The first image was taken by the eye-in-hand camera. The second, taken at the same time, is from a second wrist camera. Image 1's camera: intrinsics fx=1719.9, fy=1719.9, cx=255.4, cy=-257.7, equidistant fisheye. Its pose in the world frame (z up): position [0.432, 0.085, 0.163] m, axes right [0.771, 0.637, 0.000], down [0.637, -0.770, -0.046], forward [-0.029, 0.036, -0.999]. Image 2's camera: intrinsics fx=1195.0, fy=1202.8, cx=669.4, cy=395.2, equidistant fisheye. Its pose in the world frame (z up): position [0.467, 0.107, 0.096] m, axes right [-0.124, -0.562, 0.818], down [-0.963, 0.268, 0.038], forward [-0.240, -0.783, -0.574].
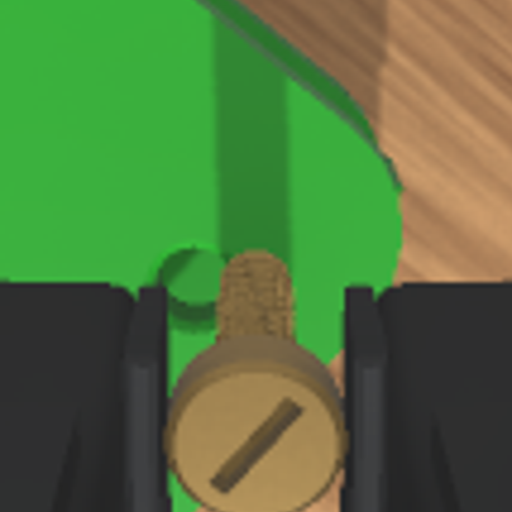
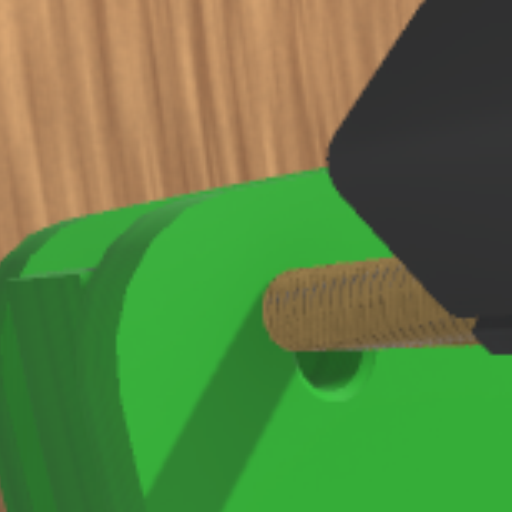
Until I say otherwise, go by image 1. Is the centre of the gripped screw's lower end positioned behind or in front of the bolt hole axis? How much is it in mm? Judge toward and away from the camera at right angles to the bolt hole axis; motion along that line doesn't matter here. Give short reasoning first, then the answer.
Image 1: tip at [255, 283], bolt hole at [194, 287]
Image 2: tip at [292, 310], bolt hole at [336, 347]
Let g be the gap along the axis, d the offset away from image 1's camera, and s the offset to the right in image 1
s ≈ 5.0 mm
In image 1 it looks -1.0 mm out along the axis: 0.27 g + 0.96 d - 0.06 s = -1.0
In image 2 it looks -3.2 mm out along the axis: 0.63 g + 0.49 d - 0.6 s = -3.2
Solving: g = 0.3 mm, d = -0.8 mm
Answer: 0.8 mm in front
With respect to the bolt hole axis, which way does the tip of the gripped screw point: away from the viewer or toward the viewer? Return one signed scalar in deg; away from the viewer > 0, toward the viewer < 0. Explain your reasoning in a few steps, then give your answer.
If it were straight, the gripped screw would be seen about 15° from end-on
It's seen about 18° from end-on
Its tail end leans 18 - 15 = 3° away from the viewer, so its tip points toward the viewer
Answer: -3
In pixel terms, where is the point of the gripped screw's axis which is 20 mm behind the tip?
[255, 369]
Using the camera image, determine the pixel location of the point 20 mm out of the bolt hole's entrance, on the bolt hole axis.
[184, 361]
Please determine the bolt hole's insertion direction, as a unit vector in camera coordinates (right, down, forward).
[0.00, 0.05, 1.00]
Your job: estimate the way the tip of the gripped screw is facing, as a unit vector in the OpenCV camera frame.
[0.00, 0.00, 1.00]
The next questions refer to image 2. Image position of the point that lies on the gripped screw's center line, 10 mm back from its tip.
[387, 303]
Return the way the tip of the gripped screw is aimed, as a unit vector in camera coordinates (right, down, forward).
[-0.83, 0.00, 0.55]
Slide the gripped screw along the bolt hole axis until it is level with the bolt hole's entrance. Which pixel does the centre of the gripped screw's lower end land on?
[290, 310]
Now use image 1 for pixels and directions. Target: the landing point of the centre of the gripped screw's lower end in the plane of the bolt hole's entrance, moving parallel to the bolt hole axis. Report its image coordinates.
[255, 282]
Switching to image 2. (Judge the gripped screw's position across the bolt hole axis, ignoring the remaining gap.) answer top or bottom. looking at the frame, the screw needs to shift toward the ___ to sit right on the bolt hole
bottom
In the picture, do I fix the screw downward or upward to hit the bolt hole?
Fix it downward in the picture.
